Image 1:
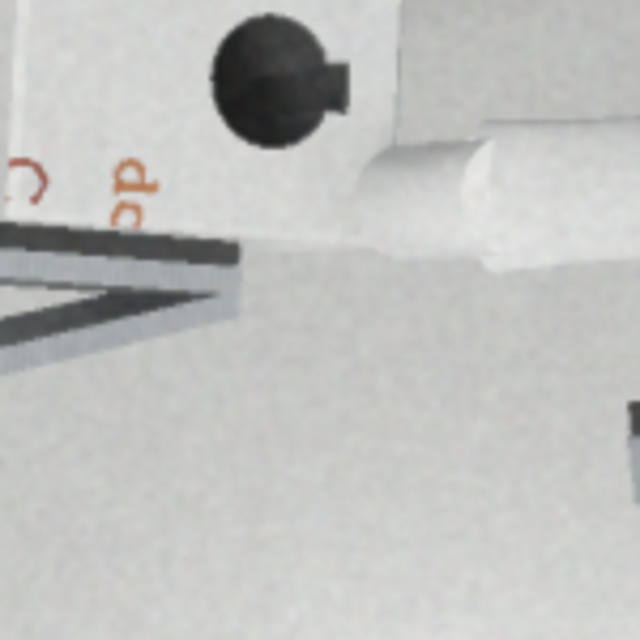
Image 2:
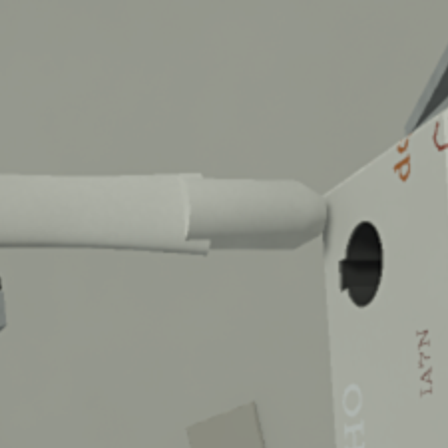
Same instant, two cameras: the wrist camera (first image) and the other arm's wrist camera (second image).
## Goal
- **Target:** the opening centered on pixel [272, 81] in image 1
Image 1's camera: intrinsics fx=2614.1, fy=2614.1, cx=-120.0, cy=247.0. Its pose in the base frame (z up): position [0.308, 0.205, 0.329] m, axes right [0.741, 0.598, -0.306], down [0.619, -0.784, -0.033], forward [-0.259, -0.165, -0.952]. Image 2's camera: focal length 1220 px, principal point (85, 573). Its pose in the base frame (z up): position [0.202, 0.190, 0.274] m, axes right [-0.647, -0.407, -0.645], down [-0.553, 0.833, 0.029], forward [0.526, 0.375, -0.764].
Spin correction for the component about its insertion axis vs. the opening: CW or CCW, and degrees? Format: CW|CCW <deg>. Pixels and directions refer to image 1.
CW 8.2

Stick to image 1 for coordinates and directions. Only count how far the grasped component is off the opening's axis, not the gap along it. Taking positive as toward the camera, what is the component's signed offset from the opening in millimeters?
-6.9 mm

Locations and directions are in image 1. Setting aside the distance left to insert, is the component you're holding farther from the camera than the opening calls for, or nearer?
Farther

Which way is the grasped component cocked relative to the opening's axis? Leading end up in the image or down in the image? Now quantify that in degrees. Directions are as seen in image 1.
up, 0.5 deg

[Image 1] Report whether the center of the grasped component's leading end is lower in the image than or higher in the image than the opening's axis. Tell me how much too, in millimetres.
lower, 9.4 mm

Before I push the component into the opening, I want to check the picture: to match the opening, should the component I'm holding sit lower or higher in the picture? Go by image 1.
higher
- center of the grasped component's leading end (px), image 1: (383, 202)
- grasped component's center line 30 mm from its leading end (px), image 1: (628, 188)
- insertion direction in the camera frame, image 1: [-0.31, 0.02, 0.95]
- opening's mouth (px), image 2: (363, 264)
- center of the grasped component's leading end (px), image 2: (317, 216)
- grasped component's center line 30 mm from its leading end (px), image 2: (74, 211)
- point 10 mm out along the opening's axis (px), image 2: (280, 265)
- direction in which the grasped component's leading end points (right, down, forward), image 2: [0.97, -0.06, 0.25]
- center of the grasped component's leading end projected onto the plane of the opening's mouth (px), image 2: (325, 216)
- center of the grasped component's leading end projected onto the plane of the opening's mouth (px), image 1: (376, 203)

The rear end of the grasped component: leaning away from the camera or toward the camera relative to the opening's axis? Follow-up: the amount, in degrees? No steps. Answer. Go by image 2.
toward, 0.2 deg
